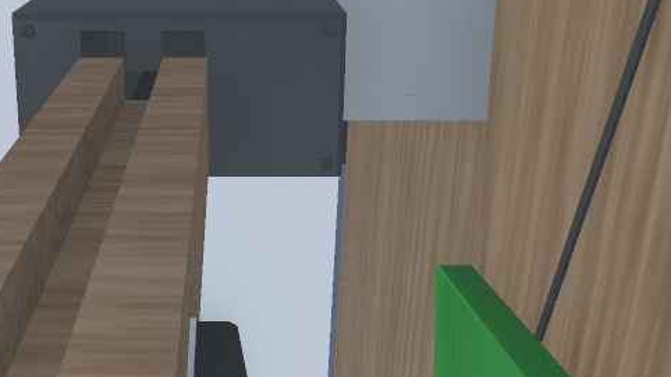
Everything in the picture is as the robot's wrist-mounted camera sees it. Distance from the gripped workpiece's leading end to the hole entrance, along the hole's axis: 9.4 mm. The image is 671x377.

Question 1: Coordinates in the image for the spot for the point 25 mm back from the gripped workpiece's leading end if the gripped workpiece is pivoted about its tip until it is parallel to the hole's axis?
(135, 147)

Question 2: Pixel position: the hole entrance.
(144, 90)

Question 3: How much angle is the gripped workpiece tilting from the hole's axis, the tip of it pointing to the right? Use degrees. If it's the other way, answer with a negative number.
0

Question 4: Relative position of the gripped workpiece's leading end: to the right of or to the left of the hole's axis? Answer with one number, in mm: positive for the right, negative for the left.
3

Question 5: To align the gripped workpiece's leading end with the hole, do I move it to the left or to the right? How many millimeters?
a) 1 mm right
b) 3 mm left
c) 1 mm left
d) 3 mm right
b

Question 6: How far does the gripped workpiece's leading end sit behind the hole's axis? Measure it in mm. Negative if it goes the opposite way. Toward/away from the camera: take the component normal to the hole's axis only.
5

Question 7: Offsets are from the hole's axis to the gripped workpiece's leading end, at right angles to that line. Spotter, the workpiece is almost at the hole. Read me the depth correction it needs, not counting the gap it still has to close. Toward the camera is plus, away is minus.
+5 mm

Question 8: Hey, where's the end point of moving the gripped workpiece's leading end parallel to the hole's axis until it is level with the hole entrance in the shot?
(148, 108)

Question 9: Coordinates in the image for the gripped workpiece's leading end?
(145, 117)
